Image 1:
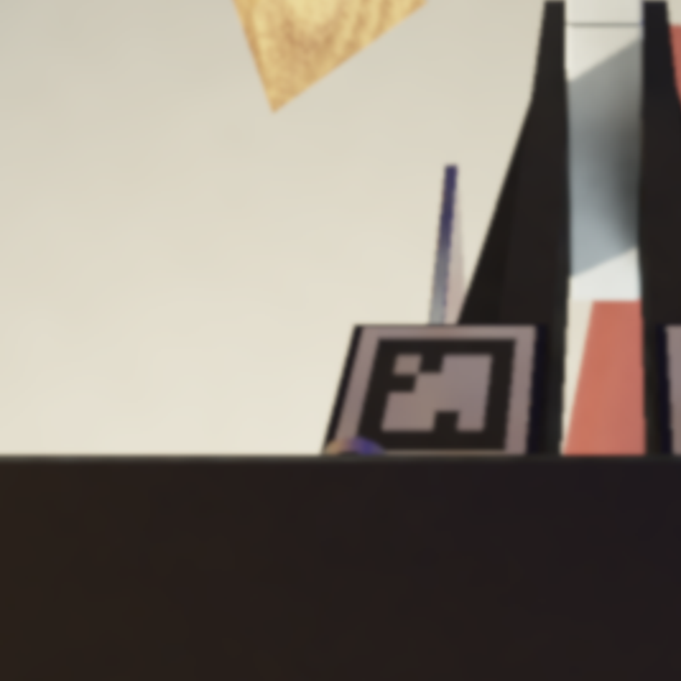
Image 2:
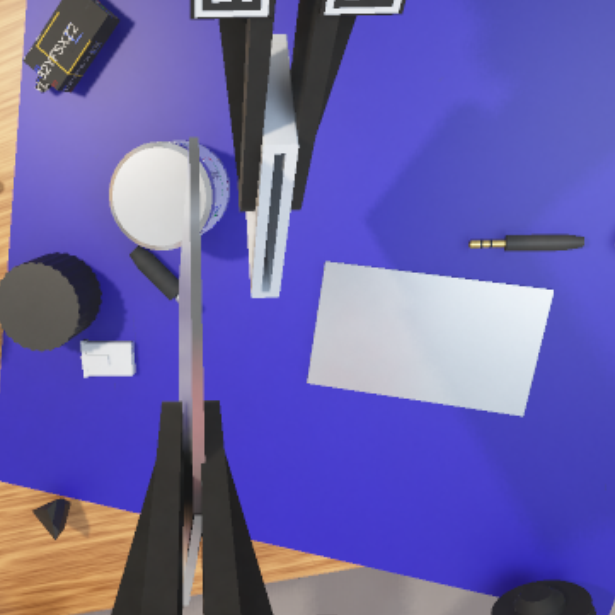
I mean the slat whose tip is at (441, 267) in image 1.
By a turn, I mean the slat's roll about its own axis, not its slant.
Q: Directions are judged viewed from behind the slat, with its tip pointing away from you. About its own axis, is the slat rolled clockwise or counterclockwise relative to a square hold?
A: Clockwise

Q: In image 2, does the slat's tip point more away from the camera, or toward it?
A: Away

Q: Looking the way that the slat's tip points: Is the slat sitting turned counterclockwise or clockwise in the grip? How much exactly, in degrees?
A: 4° clockwise

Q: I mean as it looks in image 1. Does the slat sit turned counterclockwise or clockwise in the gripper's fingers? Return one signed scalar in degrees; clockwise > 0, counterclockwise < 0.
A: -4

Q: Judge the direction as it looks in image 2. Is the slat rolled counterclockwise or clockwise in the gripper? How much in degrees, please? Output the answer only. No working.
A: 4° clockwise
